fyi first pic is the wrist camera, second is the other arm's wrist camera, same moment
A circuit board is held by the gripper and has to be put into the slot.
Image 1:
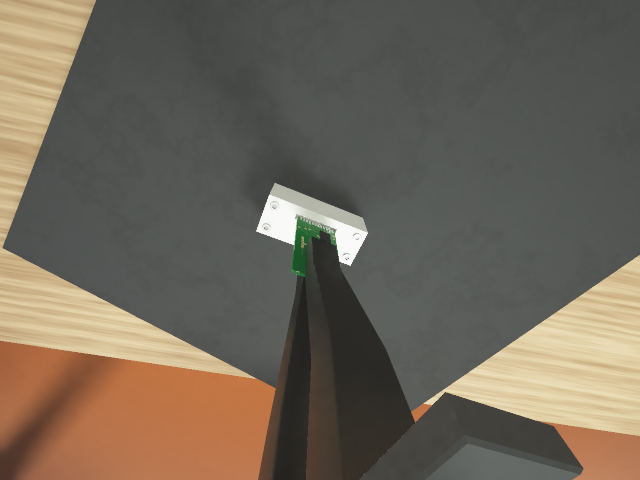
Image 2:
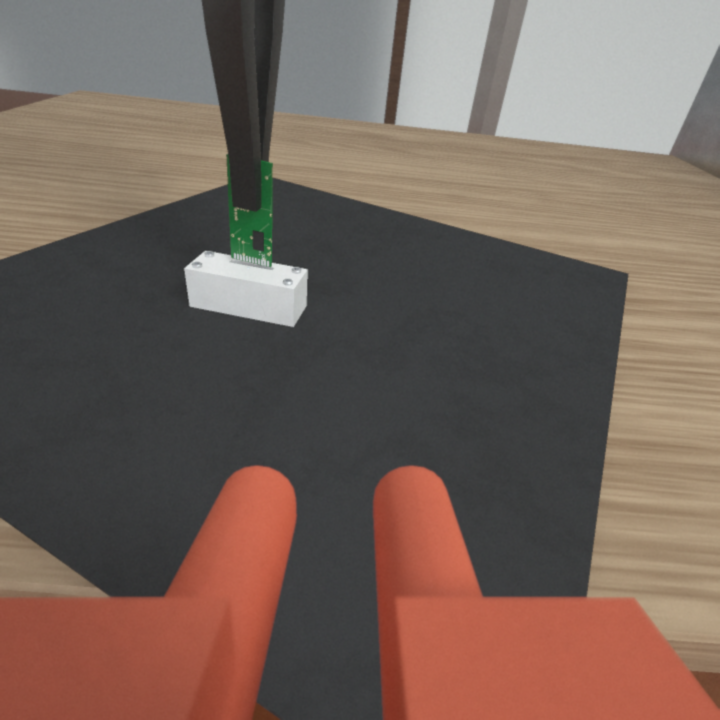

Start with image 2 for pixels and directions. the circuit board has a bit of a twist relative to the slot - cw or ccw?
cw
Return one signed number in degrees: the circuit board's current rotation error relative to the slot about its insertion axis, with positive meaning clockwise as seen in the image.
2.5
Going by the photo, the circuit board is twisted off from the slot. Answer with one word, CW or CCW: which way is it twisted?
CW
